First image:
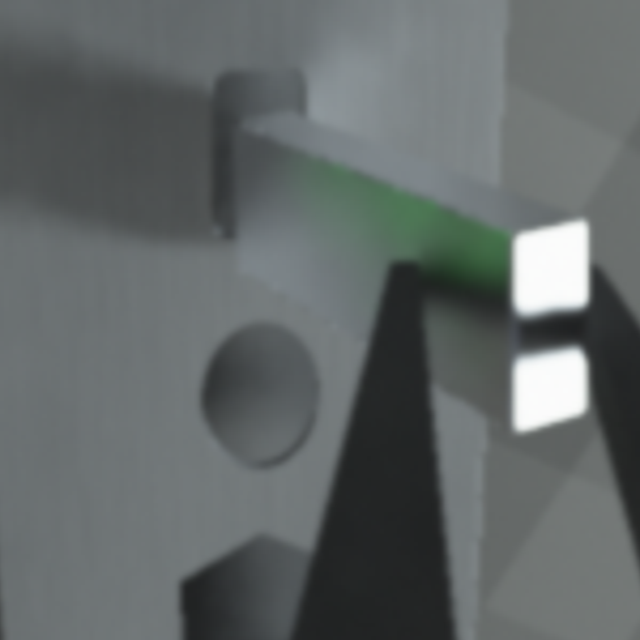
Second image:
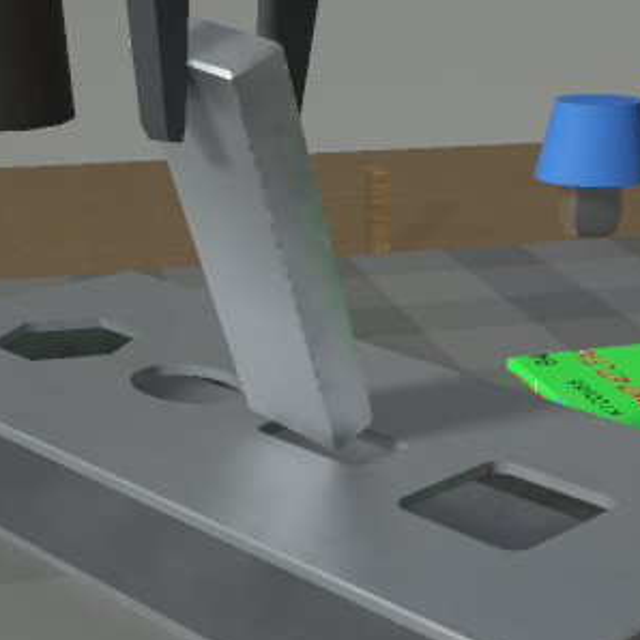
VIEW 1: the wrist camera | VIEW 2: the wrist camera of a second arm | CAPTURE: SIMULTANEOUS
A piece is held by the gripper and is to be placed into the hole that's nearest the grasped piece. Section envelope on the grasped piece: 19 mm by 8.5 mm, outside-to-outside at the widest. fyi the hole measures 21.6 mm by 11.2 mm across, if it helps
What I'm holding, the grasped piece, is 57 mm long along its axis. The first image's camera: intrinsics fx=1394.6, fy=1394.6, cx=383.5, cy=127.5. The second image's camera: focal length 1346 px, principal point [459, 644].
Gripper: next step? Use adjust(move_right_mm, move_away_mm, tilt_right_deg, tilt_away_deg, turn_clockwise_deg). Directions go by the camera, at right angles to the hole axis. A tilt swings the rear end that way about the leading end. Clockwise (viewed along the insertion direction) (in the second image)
adjust(2.8, -2.5, 11, 19, 0)
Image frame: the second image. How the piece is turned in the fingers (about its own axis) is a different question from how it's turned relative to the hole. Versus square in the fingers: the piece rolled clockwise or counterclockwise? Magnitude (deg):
counterclockwise, 3°
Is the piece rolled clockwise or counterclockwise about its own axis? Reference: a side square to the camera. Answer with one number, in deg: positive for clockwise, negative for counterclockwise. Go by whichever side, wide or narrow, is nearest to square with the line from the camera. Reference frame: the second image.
-35
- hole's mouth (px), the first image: [258, 154]
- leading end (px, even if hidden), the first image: [264, 189]
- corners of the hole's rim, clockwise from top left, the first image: [212, 72], [303, 69], [303, 232], [215, 237]
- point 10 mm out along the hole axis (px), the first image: [267, 183]
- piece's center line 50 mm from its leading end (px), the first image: [505, 304]
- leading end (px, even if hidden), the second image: [311, 415]
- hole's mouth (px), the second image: [331, 436]
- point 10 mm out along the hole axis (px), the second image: [329, 371]
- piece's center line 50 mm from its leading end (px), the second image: [218, 96]
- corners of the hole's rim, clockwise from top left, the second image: [254, 428], [310, 409], [410, 445], [355, 467]
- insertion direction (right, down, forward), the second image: [-0.01, 0.86, 0.50]
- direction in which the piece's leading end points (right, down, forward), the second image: [0.14, 0.64, 0.76]
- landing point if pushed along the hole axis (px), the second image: [312, 431]
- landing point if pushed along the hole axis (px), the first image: [262, 182]
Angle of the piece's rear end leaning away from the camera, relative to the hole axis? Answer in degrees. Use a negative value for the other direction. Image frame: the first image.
-1
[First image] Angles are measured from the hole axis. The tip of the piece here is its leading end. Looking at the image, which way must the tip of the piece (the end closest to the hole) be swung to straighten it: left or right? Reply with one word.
right
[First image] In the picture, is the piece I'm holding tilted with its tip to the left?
Yes
